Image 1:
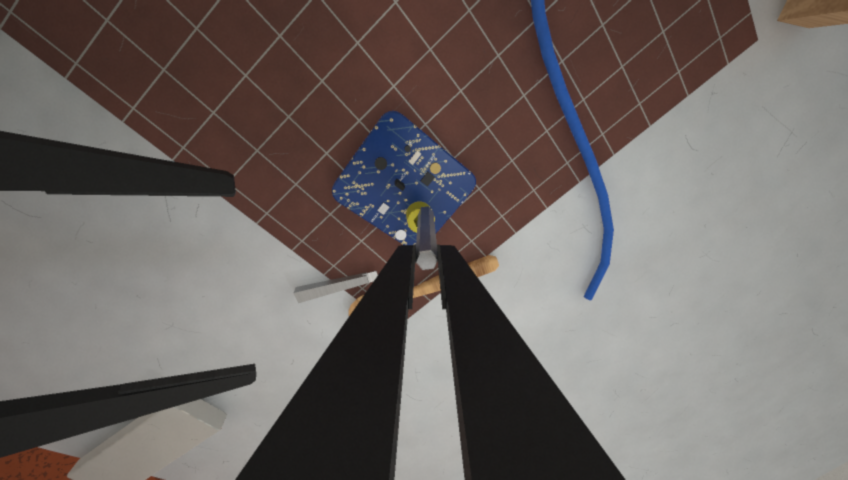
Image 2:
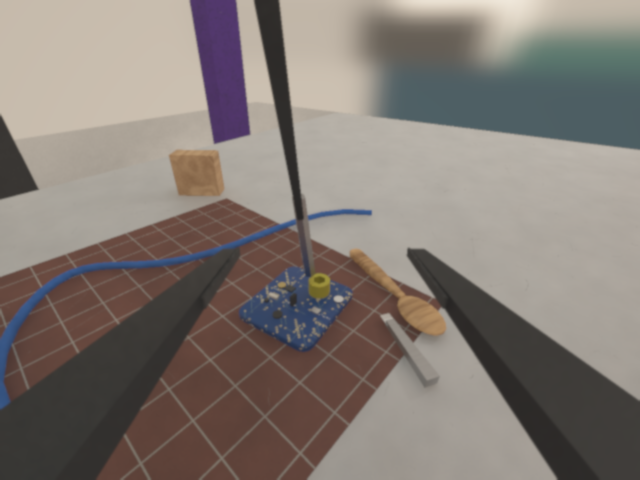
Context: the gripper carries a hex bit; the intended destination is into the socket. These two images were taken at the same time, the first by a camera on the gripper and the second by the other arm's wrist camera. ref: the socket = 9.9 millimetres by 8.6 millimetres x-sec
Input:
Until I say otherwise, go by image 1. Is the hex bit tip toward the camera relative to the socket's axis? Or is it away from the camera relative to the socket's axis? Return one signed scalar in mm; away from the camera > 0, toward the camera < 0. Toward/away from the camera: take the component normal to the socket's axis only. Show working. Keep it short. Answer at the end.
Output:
Image 1: leading end at [425, 212], socket at [421, 221]
Image 2: leading end at [309, 273], socket at [319, 279]
Let g be the gap along the axis, d the offset away from image 1's camera, and s the offset to the right in image 1
s ≈ 4.1 mm
In image 1 it looks -3.7 mm out along the axis: 0.41 g + 0.91 d - 0.02 s = -3.7
In image 2 it looks 4.6 mm out along the axis: 0.78 g + 0.27 d + 0.57 s = 4.6
Solving: g = 5.1 mm, d = -6.3 mm
Answer: -6.3
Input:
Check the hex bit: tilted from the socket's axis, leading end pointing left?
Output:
no
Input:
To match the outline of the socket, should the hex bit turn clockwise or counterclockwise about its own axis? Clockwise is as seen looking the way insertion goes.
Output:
clockwise
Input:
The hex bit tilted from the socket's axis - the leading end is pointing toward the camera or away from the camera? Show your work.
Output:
Leading end at [425, 212]
50 mm back along its center line: [426, 242]
If it were straight, that would be at [441, 253]
The difference has a component of 14.3 px toward the camera
At about 1.95 px/mm, that's 14.3 / 1.95 = 7.3 mm
Its rear end leans asin(7.3 / 50) = 8° that way, so its leading end points away from the camera
Answer: away
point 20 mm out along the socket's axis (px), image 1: [425, 235]
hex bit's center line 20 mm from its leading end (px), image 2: [307, 254]
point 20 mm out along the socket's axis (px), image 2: [319, 258]
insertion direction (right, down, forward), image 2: [-0.01, 0.85, 0.53]
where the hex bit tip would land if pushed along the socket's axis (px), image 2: [309, 278]
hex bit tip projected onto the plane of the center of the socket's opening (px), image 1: [424, 209]
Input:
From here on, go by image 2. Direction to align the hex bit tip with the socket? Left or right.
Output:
right
